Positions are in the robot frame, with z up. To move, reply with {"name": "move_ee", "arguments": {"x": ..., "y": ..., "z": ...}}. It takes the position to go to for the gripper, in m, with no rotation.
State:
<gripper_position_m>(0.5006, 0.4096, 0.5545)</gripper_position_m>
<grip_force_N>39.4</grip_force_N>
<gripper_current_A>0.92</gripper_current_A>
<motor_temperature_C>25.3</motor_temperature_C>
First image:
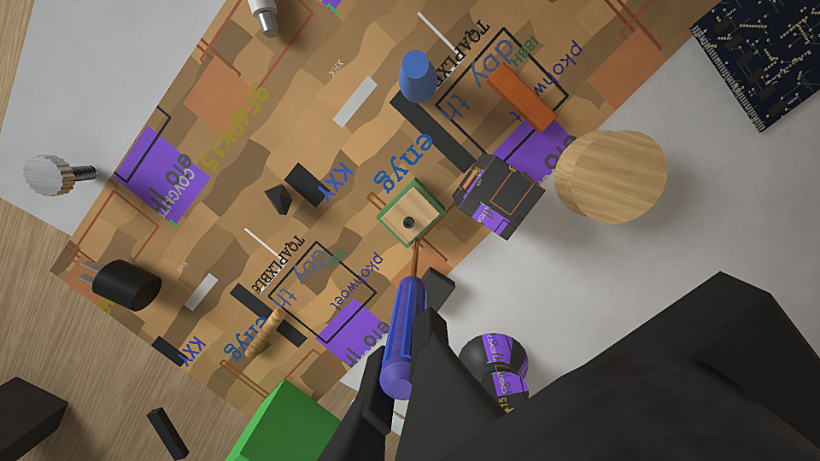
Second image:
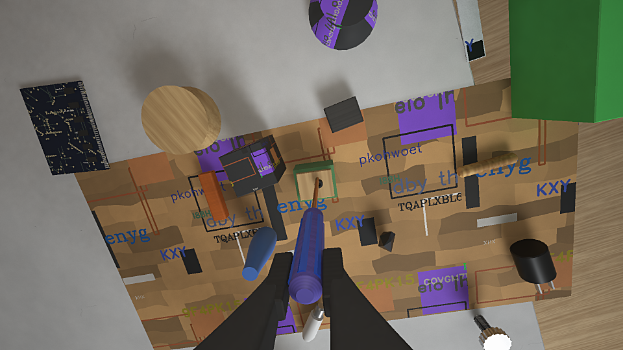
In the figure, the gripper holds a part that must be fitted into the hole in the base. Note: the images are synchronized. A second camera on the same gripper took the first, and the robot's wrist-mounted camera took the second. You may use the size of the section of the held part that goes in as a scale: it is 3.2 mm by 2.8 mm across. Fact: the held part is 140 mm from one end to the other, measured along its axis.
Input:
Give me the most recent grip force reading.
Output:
39.4 N
